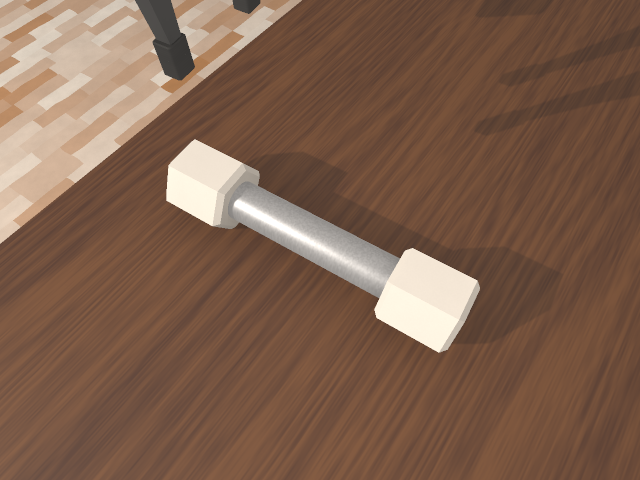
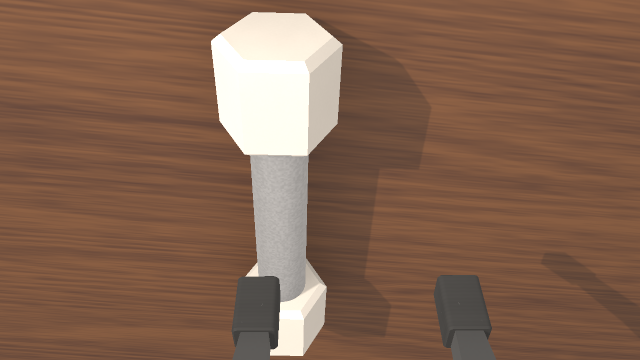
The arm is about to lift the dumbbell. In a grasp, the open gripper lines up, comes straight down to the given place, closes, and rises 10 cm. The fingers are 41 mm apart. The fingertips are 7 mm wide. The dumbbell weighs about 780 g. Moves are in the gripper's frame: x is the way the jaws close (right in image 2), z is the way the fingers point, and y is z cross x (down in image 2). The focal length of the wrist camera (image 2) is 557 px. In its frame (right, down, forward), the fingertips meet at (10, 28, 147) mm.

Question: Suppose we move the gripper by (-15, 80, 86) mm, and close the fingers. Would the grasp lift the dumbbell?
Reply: No
